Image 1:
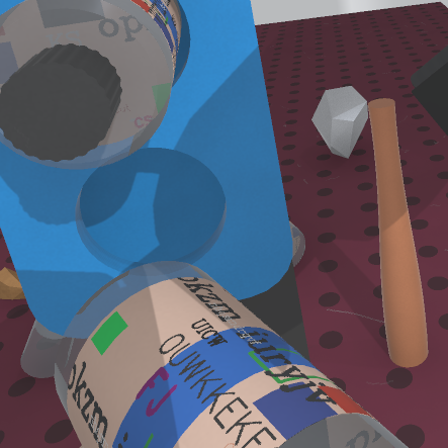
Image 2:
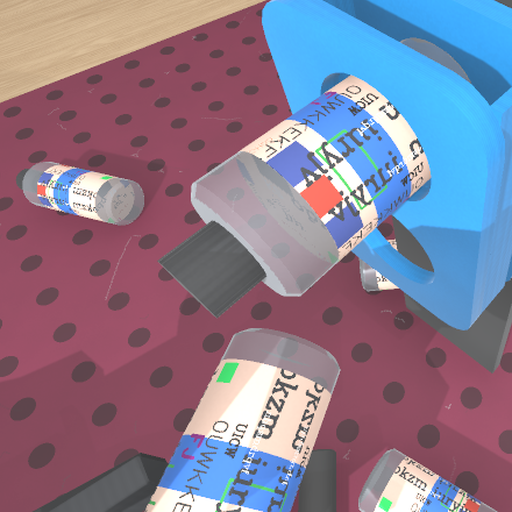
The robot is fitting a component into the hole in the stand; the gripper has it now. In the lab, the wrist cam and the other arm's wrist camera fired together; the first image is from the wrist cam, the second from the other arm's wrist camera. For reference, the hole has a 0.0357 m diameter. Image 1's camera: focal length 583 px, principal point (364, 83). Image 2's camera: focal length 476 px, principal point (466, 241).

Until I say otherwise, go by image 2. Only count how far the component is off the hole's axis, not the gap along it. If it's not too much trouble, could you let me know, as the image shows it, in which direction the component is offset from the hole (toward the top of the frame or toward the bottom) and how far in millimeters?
Toward the bottom of the frame, 1.7 mm

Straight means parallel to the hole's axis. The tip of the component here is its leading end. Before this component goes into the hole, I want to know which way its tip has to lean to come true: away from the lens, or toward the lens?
Toward the lens

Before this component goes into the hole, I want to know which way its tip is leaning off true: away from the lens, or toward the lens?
Away from the lens

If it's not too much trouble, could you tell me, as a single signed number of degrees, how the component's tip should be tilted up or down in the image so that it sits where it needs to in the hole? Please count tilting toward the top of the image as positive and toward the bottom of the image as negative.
-23°

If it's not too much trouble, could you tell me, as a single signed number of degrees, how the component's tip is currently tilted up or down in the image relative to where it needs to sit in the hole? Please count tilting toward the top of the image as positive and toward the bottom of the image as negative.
+23°

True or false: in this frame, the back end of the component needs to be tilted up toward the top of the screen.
True

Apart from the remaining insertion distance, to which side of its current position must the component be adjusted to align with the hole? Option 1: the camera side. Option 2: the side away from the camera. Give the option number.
1

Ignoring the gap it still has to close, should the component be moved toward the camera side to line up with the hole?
Yes
